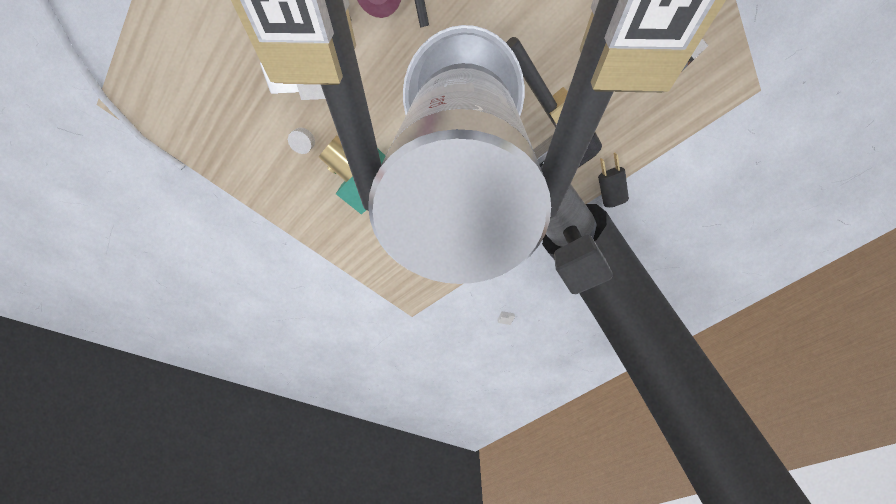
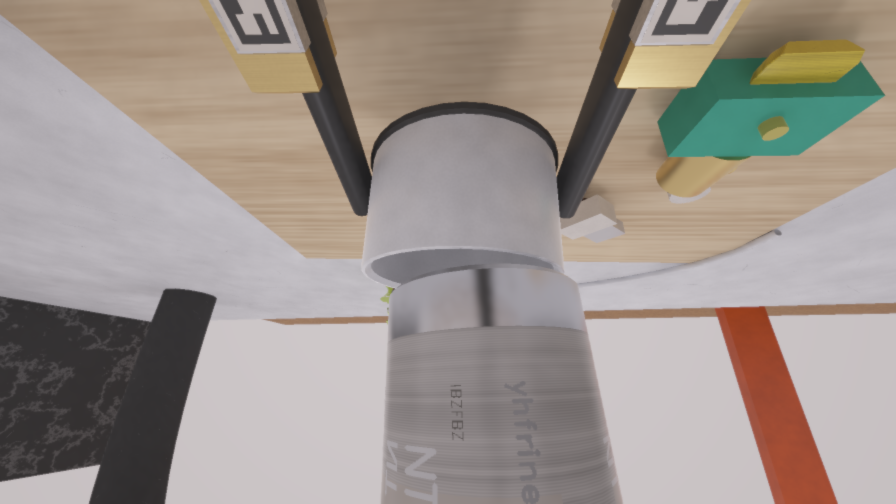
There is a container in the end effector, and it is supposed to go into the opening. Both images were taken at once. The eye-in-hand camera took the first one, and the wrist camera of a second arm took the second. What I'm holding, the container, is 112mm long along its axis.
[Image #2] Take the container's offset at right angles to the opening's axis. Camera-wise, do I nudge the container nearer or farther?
farther
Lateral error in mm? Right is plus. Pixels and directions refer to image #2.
7 mm
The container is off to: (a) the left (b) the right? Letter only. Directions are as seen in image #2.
b
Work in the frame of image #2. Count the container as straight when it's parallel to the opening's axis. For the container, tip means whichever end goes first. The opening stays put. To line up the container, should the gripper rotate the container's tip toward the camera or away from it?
Rotate the tip 5° toward the camera.
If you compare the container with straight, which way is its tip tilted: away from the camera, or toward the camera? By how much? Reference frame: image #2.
Away from the camera, 5 degrees
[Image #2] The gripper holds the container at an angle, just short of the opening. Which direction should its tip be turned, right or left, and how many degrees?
Right, 4 degrees
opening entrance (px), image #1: (462, 100)
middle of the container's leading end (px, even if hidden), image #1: (462, 121)
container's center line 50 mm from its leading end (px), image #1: (461, 153)
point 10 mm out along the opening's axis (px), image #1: (462, 102)
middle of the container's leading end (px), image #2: (480, 294)
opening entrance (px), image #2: (460, 278)
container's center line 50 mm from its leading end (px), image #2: (493, 459)
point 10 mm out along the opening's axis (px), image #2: (460, 304)
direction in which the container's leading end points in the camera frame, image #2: [-0.03, -0.92, 0.39]
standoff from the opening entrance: 7 mm
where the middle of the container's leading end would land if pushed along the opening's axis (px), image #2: (480, 273)
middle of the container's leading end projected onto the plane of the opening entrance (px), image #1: (462, 119)
